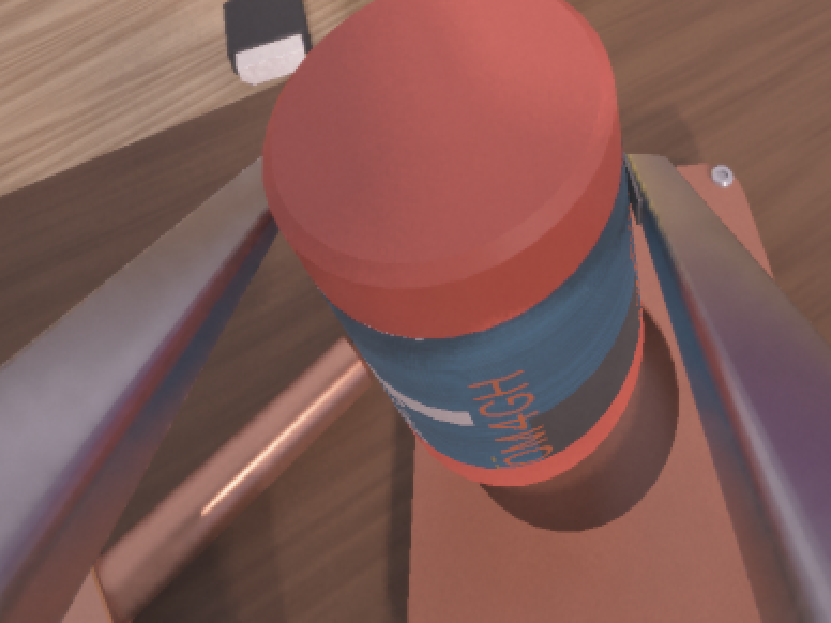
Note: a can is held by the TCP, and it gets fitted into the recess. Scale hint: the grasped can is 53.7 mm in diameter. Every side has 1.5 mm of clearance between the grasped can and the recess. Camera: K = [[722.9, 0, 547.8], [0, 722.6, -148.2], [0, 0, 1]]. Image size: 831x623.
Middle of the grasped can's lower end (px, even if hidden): (518, 328)
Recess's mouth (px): (565, 381)
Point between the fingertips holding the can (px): (473, 157)
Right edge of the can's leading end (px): (633, 317)
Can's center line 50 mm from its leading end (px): (475, 204)
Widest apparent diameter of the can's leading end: 263 px
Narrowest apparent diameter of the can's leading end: 225 px
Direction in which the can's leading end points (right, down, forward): [0.13, 0.81, 0.57]
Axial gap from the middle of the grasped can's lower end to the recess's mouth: 4.04 cm
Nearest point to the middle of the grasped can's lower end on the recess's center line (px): (565, 303)
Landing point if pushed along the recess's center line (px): (523, 405)
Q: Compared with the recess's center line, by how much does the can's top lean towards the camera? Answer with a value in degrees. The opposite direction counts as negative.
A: 1
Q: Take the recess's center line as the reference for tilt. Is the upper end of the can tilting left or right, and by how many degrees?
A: Left, 7 degrees
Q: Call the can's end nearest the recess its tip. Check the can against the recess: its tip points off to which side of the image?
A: Right
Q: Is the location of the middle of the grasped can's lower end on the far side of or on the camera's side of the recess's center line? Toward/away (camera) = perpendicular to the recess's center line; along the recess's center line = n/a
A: Camera's side
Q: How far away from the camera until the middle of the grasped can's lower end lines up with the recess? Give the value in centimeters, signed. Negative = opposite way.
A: 0.46
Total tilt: 7 deg
